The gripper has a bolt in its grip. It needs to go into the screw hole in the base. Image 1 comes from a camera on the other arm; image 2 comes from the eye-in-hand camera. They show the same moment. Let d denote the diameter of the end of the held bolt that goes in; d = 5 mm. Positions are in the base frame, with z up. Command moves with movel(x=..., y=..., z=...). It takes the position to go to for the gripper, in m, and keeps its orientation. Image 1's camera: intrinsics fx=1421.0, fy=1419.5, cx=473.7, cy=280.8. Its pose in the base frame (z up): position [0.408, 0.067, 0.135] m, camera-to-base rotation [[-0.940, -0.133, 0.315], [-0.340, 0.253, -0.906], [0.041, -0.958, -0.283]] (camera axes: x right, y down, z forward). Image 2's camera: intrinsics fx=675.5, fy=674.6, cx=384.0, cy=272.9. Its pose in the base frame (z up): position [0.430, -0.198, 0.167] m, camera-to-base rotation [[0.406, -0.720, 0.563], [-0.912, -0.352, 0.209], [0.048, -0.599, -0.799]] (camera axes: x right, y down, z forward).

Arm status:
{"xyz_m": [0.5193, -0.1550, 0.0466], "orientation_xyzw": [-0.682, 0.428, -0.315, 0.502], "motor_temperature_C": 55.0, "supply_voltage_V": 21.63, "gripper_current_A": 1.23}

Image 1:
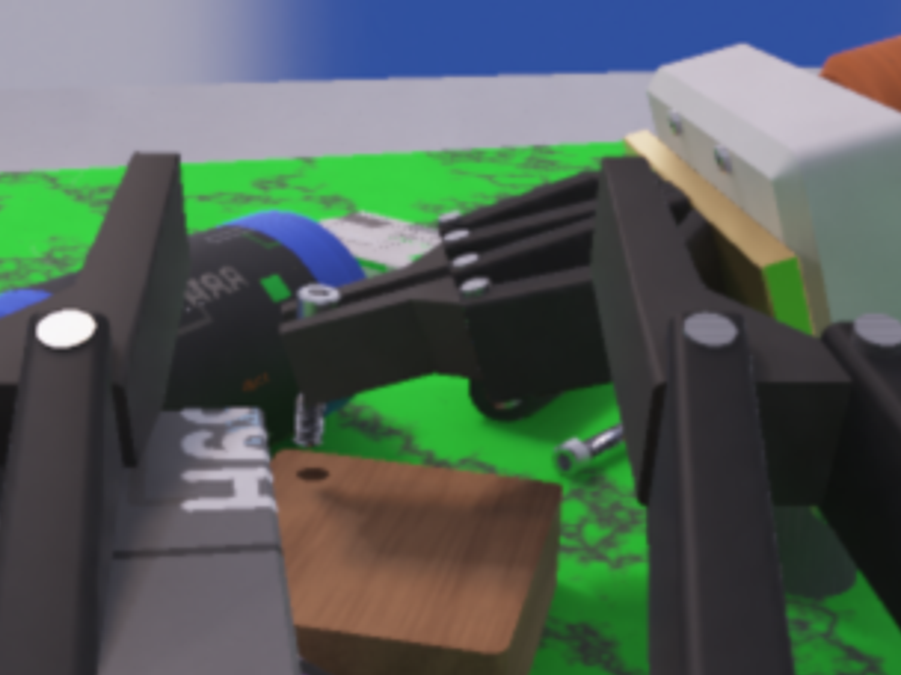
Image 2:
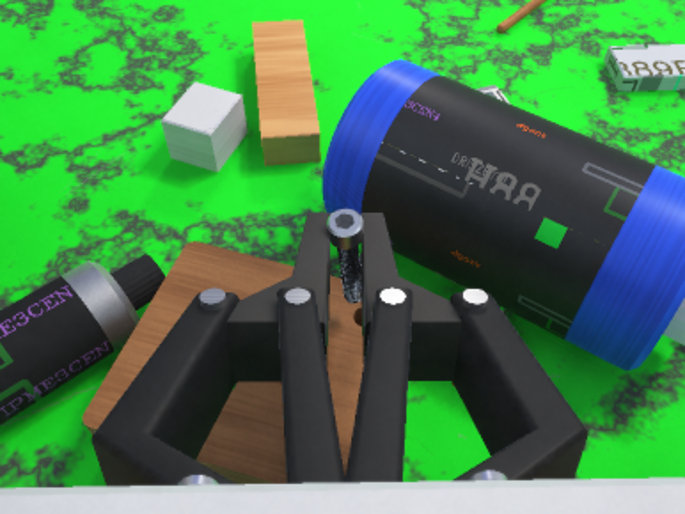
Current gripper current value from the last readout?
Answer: 1.23 A
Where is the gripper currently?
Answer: [0.5193, -0.1550, 0.0466]
